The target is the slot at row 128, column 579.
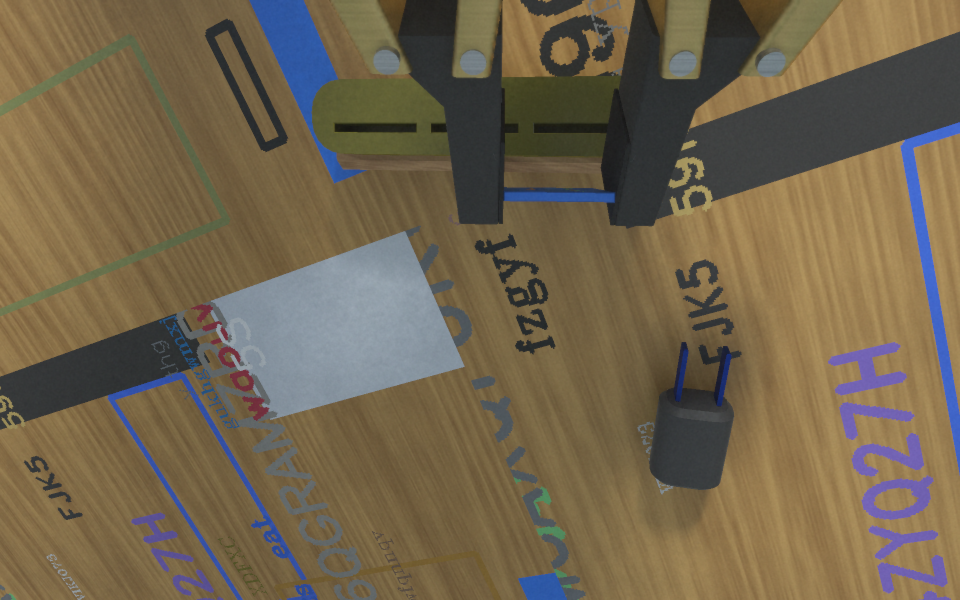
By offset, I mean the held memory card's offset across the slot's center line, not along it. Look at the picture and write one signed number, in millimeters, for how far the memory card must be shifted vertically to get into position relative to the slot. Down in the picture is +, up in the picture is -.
-16 mm
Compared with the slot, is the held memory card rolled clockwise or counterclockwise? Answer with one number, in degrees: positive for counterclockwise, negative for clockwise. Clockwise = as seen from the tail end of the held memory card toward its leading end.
0
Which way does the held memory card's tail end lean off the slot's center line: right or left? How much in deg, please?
right, 10°
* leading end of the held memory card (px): (547, 191)
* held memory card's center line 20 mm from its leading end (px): (554, 194)
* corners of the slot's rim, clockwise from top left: (534, 123), (627, 123), (626, 133), (533, 132)
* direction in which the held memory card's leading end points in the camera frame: [0.02, -0.21, 0.98]
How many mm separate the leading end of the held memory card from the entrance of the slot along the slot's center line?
Hard to tell when looking along the axis: probably 0 to 9 mm. A look from the side would help.
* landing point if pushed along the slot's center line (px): (548, 191)
